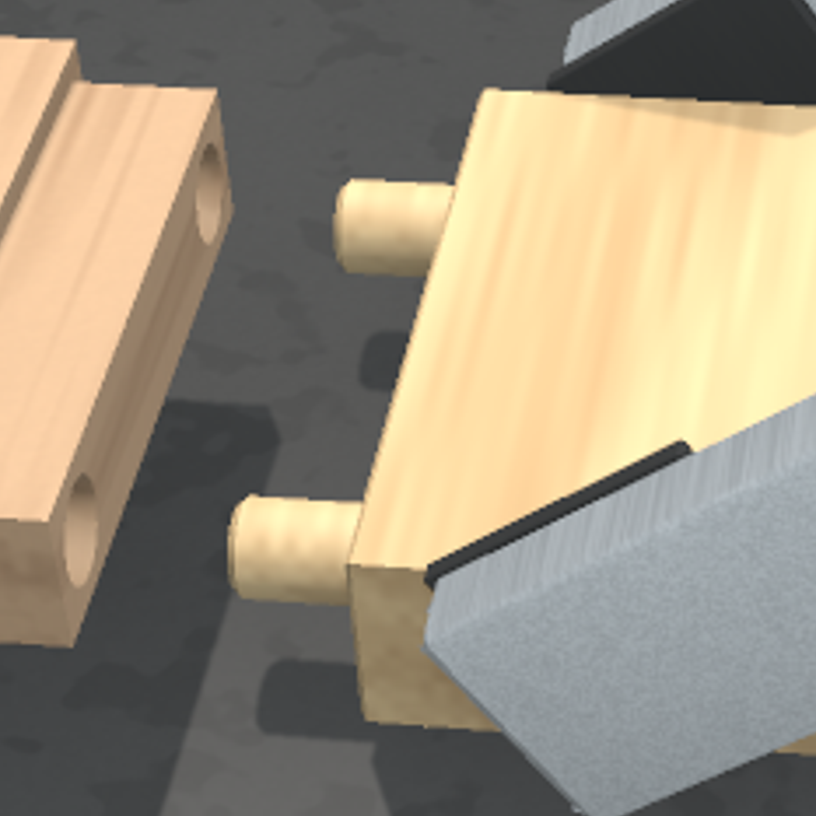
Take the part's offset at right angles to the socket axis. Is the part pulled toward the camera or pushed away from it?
pushed
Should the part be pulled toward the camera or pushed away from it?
pulled
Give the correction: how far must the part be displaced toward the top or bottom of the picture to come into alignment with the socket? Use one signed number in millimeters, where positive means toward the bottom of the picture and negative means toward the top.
-1.1 mm
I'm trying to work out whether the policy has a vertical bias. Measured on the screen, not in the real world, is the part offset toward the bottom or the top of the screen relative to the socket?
Bottom
